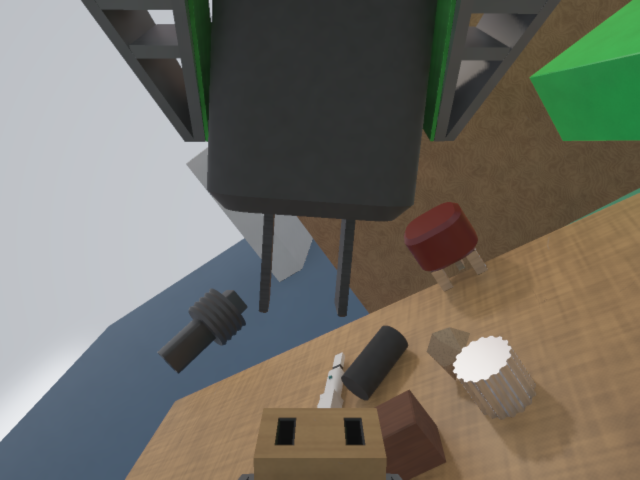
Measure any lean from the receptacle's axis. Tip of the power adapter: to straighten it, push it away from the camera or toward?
Away
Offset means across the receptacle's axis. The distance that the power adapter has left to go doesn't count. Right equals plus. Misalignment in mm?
-3 mm
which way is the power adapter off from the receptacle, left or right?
left
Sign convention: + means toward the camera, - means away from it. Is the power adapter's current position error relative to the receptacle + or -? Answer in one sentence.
The error is +.
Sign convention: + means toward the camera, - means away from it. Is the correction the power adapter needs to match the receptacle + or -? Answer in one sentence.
The correction is -.
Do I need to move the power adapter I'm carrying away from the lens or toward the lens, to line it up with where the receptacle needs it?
I need to move it away from the lens.
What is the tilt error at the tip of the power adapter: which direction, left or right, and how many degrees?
Left, 4°
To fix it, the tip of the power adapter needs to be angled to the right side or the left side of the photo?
It needs to be angled to the right side.
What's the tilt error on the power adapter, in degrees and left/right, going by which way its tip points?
4° left
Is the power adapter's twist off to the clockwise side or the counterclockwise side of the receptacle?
counterclockwise
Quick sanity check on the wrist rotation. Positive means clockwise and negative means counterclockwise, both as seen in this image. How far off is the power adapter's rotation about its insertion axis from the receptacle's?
-3°
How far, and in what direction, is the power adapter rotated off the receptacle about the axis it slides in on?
3 degrees counterclockwise
